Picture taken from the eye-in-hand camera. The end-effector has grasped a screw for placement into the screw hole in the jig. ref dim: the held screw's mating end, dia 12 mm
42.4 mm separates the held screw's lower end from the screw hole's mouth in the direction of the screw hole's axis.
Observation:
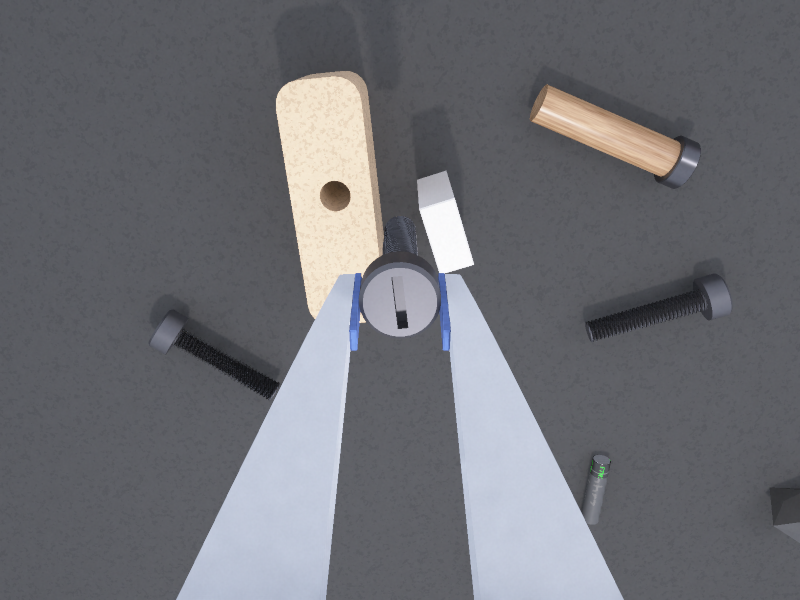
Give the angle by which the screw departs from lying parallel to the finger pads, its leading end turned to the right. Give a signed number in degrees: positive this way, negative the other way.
0

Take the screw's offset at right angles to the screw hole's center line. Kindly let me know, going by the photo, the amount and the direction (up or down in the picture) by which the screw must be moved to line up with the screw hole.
Up, 3.2 mm

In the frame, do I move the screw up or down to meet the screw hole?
up

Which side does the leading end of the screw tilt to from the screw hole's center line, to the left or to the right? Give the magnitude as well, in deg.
1 deg left

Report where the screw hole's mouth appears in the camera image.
(335, 196)

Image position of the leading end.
(400, 230)

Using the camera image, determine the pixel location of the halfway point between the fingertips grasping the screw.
(399, 281)

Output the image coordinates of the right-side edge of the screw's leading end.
(415, 230)

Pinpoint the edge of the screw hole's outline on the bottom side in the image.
(335, 211)

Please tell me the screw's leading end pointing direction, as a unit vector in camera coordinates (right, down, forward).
[0.00, -0.38, 0.93]

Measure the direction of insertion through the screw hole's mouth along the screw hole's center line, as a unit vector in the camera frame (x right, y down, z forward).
[0.01, -0.37, 0.93]

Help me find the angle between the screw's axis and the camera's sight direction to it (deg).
16

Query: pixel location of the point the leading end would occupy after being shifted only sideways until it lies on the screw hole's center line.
(323, 221)

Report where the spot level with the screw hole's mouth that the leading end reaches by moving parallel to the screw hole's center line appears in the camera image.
(400, 203)
